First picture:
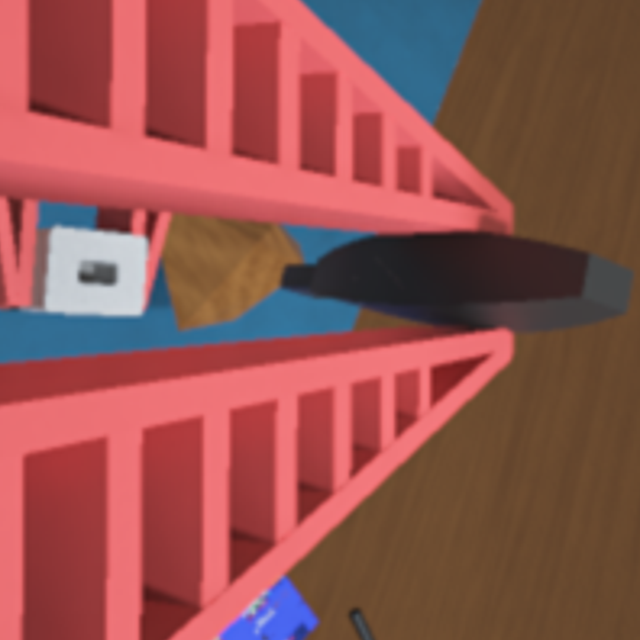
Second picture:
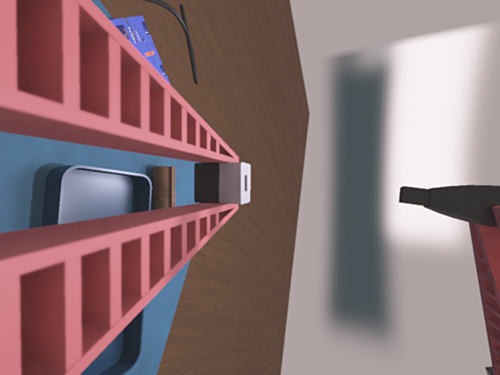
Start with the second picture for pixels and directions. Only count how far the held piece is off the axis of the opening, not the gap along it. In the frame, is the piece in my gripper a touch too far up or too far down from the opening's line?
down
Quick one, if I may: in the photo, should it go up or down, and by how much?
Up, 4 mm
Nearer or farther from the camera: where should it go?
nearer
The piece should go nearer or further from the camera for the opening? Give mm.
Nearer, 2 mm.
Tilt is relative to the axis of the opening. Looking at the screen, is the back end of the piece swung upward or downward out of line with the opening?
downward
